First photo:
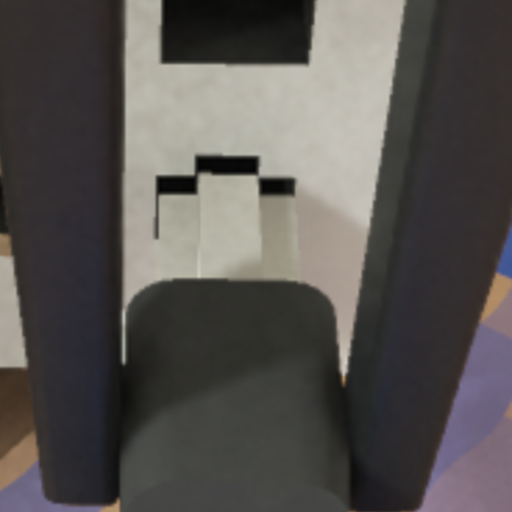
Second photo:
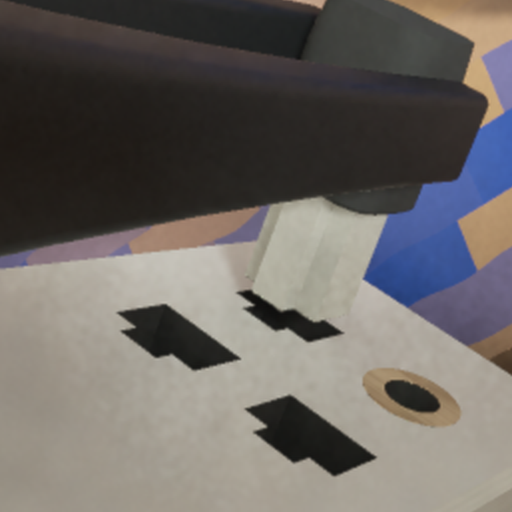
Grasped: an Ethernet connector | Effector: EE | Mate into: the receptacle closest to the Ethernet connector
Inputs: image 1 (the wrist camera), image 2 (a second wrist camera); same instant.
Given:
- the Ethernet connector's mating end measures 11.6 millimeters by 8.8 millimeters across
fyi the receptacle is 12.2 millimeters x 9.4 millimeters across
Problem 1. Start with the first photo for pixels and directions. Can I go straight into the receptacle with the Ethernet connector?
Yes. It's lined up and straight, so guide it straight in.
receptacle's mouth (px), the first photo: (223, 209)
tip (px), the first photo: (224, 224)
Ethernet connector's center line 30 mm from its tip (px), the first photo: (232, 477)
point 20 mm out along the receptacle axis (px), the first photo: (227, 365)
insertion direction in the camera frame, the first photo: [0.05, -0.75, 0.66]
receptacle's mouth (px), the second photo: (290, 313)
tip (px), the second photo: (296, 296)
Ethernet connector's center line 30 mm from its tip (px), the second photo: (384, 67)
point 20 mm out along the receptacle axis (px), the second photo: (348, 164)
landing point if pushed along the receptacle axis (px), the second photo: (289, 313)
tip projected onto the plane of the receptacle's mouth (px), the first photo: (224, 207)
